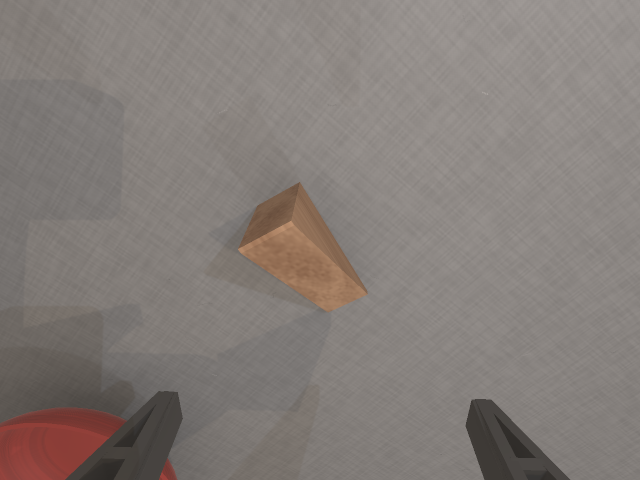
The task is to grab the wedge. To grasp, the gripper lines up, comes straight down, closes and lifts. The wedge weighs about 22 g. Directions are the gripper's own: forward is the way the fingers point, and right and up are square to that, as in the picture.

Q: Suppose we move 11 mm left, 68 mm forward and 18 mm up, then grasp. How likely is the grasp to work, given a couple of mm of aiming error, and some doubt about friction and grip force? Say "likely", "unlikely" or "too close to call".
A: likely

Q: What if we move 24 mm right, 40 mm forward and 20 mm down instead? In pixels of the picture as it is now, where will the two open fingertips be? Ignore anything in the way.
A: (281, 362) and (489, 367)

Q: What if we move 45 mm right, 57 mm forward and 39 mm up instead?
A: (338, 206) and (561, 210)

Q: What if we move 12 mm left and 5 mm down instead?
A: (142, 416) and (423, 424)

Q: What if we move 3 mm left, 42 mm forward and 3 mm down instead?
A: (211, 323) and (425, 328)
